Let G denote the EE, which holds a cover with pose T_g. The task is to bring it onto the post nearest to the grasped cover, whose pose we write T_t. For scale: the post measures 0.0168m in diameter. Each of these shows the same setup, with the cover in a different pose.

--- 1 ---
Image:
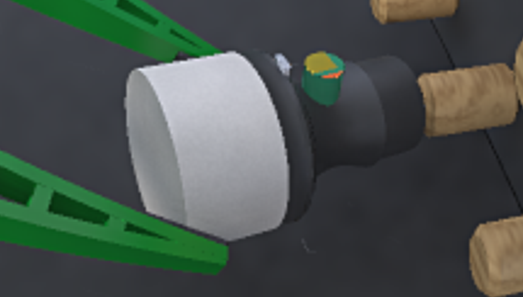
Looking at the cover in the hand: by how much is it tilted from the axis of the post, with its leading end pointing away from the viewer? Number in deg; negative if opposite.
+19.2
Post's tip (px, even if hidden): [418, 106]
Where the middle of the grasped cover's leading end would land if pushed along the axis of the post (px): [416, 100]

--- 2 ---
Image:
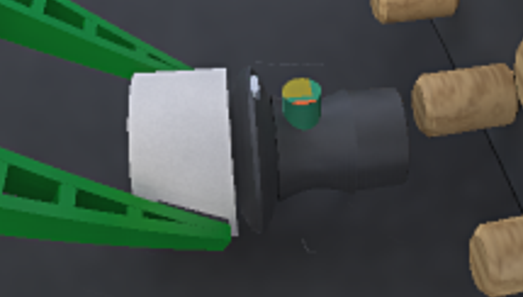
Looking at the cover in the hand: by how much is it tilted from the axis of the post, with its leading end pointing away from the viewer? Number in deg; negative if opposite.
-1.0
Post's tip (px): [418, 106]
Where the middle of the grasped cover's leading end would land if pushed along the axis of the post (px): [420, 132]

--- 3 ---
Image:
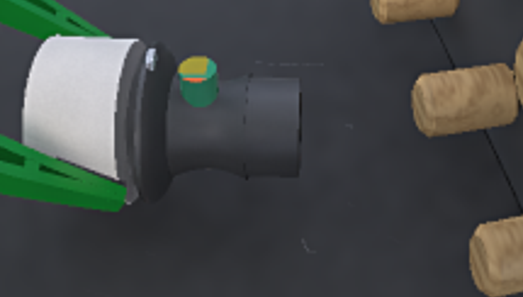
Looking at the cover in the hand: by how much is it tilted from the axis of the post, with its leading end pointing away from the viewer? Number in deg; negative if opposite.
-6.9
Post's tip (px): [418, 106]
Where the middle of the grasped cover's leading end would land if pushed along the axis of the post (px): [418, 112]

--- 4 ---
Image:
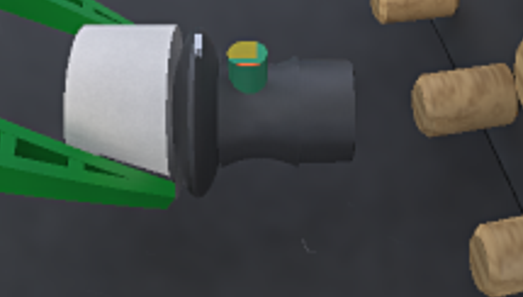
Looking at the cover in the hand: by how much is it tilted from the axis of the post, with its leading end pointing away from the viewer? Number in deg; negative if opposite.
-3.2
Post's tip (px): [418, 106]
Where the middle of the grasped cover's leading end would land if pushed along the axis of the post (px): [423, 100]

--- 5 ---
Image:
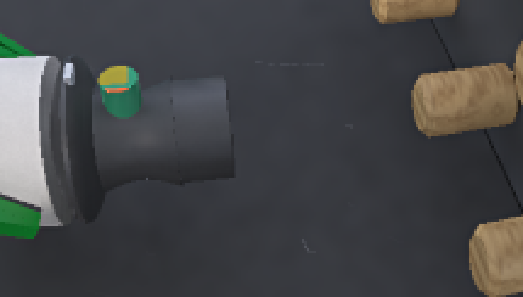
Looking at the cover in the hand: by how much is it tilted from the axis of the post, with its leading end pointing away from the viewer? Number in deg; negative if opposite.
+0.6
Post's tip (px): [418, 106]
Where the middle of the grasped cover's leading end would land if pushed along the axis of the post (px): [421, 104]

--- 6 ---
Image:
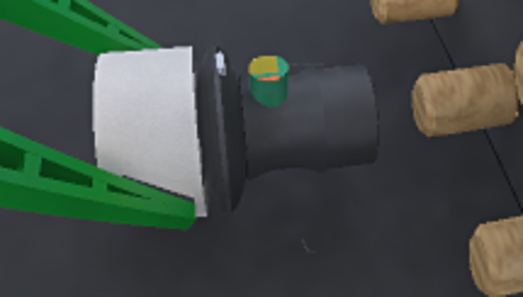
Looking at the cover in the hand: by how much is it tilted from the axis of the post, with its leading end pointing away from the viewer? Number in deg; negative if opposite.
0.0
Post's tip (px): [418, 106]
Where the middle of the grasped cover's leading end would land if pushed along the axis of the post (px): [418, 106]
